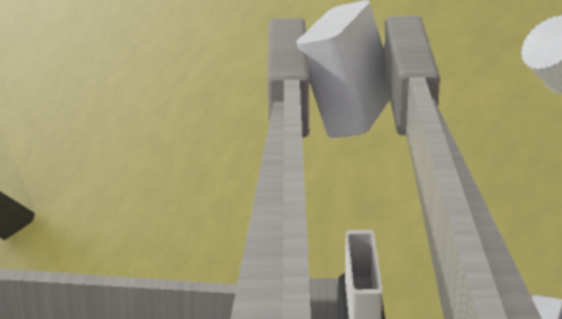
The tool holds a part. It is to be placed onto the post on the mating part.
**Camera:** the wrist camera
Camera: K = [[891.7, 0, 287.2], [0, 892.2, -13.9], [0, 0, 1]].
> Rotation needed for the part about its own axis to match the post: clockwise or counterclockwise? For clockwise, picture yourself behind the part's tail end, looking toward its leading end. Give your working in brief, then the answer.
Across its leading end, its midline runs from (342, 115) to (384, 109)
Matched to the post, that would run from (341, 119) to (385, 106)
So it's rolled about 22° clockwise
So: counterclockwise

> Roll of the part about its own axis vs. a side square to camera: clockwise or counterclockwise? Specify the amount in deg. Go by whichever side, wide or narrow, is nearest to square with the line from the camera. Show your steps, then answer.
Across its leading end, its midline runs from (342, 115) to (384, 109)
Square to the camera, that would run from (341, 119) to (385, 105)
So it's rolled about 26° clockwise
So: clockwise, 26 degrees

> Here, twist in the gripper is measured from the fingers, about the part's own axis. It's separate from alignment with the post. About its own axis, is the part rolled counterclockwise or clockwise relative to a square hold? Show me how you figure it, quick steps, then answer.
Across its leading end, its midline runs from (342, 115) to (384, 109)
Square in the fingers, that would run from (341, 119) to (385, 106)
So it's rolled about 24° clockwise
So: clockwise

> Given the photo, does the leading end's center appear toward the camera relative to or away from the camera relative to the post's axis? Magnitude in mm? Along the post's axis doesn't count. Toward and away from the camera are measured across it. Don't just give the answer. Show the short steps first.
Leading end at (363, 112), post at (363, 260)
Gap along the axis ≈ 29.1 mm
Pushed straight on, it lands at (360, 233)
Its miss has a component of 26.5 px away from the camera
Scale that way ≈ 3.5 px/mm
Offset = 26.5 / 3.5 = 7.6 mm
So: away, 7.6 mm

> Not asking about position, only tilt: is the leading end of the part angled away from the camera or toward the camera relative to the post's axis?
toward

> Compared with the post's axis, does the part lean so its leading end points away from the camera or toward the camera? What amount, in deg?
toward, 12 degrees

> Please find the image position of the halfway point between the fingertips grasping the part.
(344, 45)

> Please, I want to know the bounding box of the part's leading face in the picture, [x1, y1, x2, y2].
[324, 87, 400, 140]

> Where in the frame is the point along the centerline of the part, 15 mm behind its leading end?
(339, 39)

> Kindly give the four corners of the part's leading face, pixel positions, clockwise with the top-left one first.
(360, 93), (400, 87), (367, 134), (324, 140)

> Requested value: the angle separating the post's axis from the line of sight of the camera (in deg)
47 degrees
